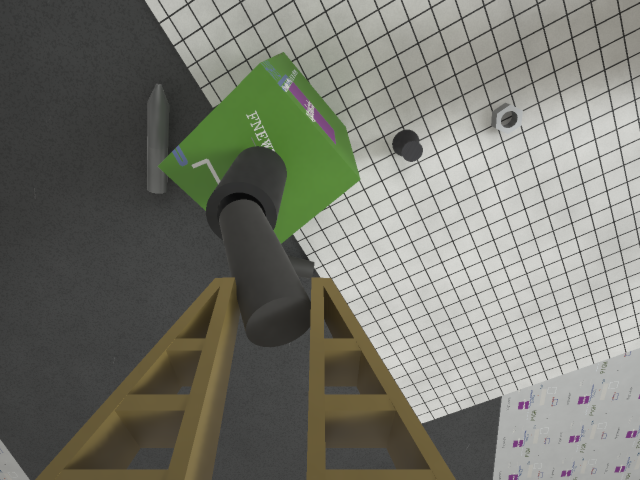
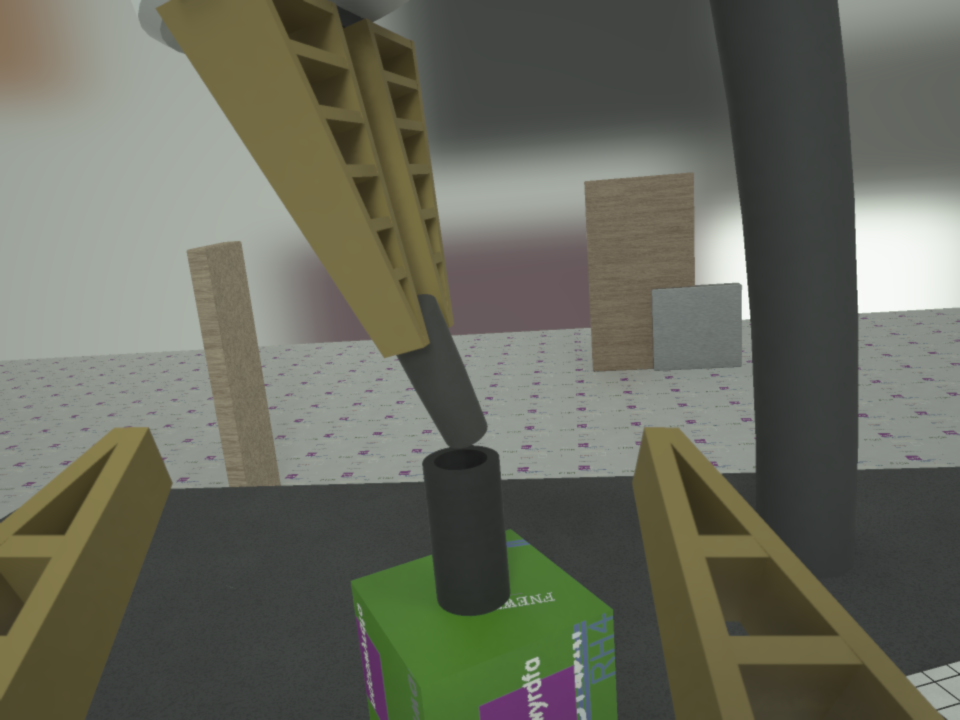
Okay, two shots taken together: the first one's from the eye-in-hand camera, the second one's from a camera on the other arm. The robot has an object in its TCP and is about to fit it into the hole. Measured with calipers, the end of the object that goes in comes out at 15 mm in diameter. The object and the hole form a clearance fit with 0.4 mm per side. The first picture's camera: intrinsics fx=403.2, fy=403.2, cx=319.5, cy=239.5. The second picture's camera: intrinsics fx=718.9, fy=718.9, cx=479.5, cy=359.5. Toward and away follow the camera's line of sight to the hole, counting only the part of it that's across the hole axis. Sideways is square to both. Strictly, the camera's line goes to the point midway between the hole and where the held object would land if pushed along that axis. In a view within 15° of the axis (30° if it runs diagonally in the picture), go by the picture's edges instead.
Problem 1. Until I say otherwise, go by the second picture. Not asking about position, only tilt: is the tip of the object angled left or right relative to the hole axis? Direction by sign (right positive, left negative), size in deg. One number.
16.9

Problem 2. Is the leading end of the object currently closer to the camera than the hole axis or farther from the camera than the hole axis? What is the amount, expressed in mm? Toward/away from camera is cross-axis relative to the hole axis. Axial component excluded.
Closer, 2.6 mm

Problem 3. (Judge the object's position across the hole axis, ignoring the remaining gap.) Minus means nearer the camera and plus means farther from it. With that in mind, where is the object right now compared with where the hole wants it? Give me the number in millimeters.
-2.6 mm

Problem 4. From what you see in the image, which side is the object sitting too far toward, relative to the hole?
The right

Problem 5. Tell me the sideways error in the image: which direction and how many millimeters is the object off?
Right, 2.3 mm

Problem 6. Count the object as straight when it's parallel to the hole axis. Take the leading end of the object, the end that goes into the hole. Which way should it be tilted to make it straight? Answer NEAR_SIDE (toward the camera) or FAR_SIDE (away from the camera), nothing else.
NEAR_SIDE

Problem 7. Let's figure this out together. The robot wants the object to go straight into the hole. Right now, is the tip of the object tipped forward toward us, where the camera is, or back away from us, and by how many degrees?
Back away from us, 16.9 degrees.
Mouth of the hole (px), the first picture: (241, 215)
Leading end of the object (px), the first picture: (241, 218)
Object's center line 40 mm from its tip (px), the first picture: (278, 316)
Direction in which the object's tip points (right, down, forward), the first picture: [-0.35, -0.59, 0.73]
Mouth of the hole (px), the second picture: (460, 459)
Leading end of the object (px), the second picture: (466, 432)
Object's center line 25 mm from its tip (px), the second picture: (432, 363)
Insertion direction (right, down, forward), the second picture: [0.08, 0.97, 0.24]
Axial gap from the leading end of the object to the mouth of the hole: 8.9 mm
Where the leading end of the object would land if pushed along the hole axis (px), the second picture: (469, 461)
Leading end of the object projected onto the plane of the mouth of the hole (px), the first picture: (246, 206)

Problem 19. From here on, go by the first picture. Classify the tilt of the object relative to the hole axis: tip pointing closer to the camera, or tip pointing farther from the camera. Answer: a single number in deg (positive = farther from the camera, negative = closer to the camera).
-1.4

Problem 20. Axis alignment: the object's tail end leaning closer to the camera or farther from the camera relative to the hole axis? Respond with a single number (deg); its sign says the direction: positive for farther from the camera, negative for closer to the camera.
1.4
